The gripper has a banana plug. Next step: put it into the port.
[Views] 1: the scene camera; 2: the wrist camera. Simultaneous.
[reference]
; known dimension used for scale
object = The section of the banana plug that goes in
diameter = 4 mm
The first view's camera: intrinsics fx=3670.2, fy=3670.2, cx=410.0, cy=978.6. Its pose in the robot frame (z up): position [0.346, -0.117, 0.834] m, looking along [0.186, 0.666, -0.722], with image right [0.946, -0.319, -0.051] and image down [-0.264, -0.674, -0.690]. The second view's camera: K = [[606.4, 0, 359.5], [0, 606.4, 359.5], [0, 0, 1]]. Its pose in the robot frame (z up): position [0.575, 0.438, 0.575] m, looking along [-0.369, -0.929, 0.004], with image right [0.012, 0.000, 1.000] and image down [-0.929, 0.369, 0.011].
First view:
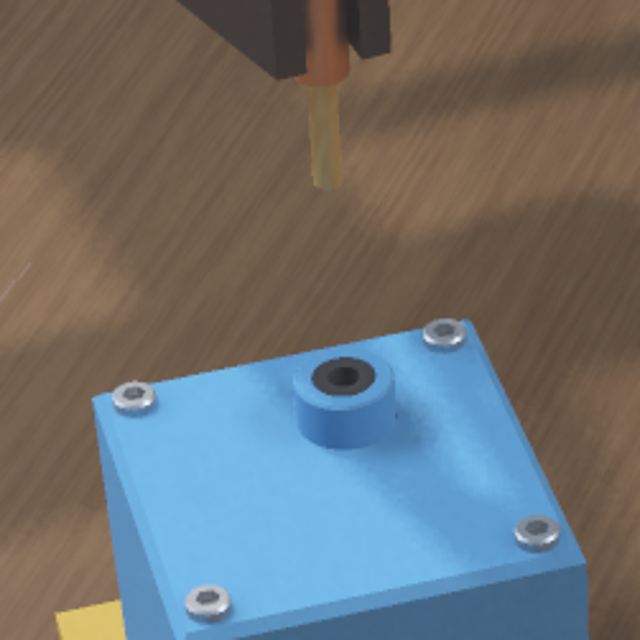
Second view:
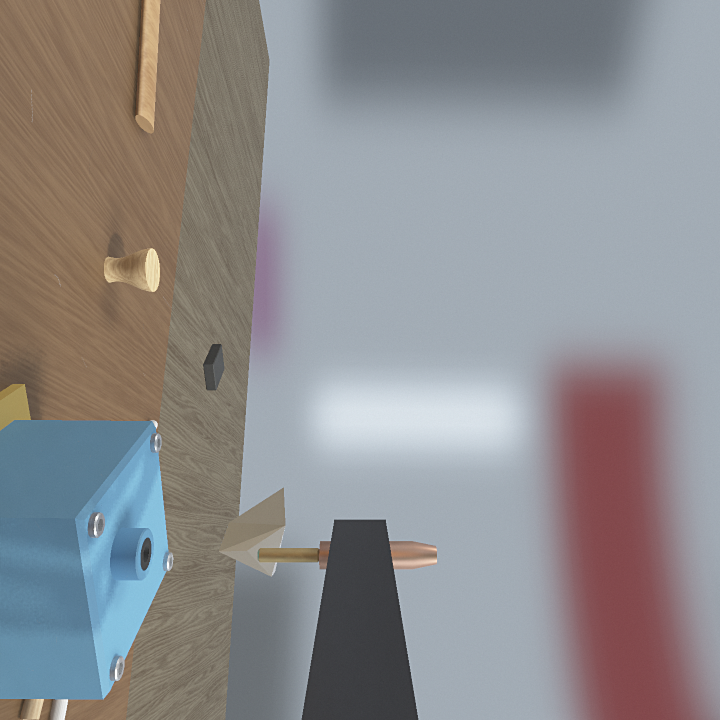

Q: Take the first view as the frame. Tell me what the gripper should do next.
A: It's lined up and straight, so push it straight in.
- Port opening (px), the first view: (343, 376)
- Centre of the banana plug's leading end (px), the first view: (328, 185)
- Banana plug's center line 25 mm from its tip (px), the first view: (317, 24)
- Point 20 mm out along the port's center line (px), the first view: (334, 261)
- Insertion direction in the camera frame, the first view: [0.05, 0.69, 0.72]
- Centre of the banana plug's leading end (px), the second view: (258, 555)
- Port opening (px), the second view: (145, 553)
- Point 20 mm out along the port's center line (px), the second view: (214, 554)
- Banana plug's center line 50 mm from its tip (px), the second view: (430, 555)
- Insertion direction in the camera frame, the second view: [-1.00, -0.01, 0.00]
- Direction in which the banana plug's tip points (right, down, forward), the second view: [-1.00, 0.00, 0.00]
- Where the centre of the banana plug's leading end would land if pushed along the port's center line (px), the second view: (145, 553)
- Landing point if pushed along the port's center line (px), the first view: (343, 377)

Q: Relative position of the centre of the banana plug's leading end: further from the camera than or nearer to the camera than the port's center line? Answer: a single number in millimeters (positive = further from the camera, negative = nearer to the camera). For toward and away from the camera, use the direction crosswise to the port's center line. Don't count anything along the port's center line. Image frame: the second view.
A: 0.0
